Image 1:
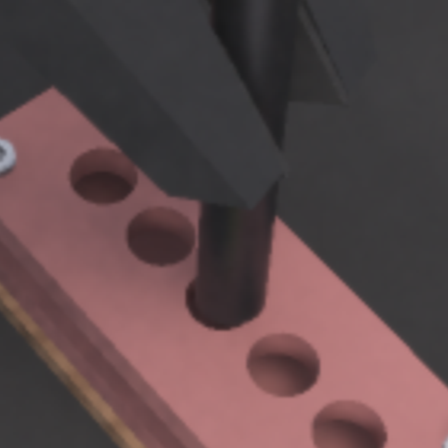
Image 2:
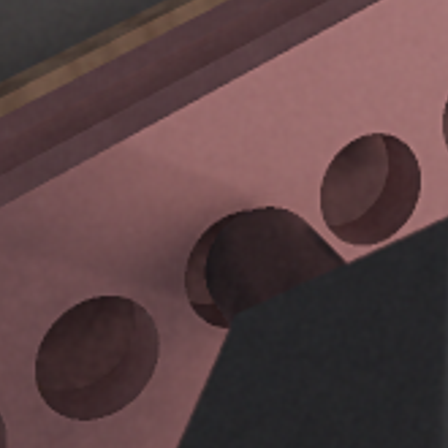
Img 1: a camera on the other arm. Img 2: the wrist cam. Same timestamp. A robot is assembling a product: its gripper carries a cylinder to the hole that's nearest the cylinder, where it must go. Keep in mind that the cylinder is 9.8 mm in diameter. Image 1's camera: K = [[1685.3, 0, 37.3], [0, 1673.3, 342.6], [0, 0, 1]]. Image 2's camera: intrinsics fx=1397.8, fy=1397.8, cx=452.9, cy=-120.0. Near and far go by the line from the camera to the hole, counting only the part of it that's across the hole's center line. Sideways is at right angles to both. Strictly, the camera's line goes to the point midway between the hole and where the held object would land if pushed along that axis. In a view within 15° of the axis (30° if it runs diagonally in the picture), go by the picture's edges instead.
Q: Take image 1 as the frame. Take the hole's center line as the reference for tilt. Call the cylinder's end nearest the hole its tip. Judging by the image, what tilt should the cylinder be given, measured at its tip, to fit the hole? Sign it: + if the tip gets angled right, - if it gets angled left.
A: -3°
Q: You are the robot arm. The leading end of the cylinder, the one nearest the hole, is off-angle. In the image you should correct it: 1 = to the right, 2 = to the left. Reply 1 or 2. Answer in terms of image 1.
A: 2
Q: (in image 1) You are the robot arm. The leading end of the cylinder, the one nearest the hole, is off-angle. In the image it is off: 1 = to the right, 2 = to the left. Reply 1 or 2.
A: 1
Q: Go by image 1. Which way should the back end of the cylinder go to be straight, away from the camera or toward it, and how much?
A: Toward the camera, 7 degrees.
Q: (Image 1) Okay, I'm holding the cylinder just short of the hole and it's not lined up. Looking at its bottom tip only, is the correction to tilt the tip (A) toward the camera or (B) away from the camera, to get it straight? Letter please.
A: B
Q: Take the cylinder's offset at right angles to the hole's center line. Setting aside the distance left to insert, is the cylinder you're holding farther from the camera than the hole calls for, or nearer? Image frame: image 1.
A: Nearer
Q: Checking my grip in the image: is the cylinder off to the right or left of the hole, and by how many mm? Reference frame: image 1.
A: Right, 1.3 mm
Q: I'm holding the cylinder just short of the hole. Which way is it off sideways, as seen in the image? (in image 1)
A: Right.
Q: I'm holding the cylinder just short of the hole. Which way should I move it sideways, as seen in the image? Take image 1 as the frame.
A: Left.
